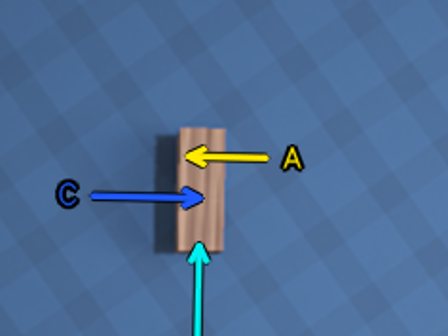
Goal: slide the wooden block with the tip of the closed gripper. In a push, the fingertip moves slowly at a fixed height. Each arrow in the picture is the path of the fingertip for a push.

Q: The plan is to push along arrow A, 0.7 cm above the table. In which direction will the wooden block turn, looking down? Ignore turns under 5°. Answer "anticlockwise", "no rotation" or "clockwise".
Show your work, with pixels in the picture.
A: The push goes from [265, 158] to [188, 156].
In the picture, it goes mostly left.
The center of mass is at [199, 192].
The push's line passes above the center of mass.
Pushing left, above the center of mass, turns it counterclockwise.
Answer: anticlockwise
